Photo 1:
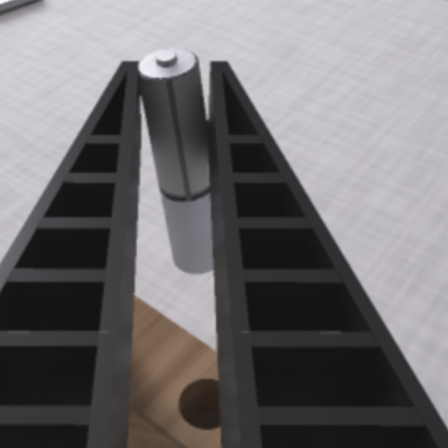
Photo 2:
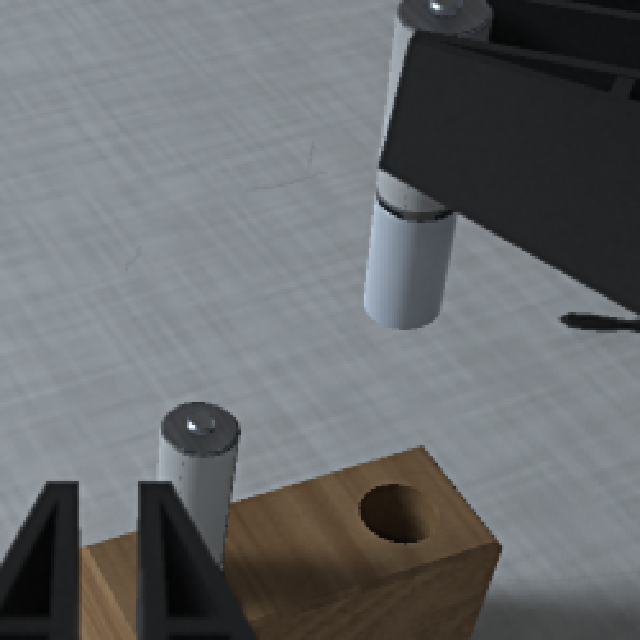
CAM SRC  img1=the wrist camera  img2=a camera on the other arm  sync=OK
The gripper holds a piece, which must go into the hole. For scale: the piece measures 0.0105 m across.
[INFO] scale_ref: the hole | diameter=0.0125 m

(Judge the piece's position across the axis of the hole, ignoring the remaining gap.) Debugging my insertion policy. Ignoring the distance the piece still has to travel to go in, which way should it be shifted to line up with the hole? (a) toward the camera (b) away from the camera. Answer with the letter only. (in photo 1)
a

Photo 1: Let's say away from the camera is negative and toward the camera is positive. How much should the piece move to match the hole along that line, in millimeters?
+6.9 mm

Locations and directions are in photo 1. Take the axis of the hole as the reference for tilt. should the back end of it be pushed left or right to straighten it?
right

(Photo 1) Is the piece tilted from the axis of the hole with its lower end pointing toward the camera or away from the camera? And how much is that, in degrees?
toward, 3 degrees

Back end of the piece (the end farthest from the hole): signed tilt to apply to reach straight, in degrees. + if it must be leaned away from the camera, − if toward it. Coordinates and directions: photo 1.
-3°
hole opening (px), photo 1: (206, 403)
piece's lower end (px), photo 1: (199, 256)
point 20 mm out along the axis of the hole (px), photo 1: (204, 345)
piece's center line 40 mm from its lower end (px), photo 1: (170, 83)
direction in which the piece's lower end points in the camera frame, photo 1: [0.14, 0.83, 0.54]
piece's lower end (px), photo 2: (402, 305)
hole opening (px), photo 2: (399, 513)
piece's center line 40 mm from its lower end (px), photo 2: (440, 41)
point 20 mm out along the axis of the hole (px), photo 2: (424, 420)
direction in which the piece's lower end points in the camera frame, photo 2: [0.06, 0.60, 0.80]
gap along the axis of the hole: 38.8 mm
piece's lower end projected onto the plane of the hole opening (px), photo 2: (356, 499)
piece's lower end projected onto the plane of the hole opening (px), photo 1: (204, 375)

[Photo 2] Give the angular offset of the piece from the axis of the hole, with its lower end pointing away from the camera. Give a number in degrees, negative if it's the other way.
5

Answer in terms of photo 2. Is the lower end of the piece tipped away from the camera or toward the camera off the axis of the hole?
away
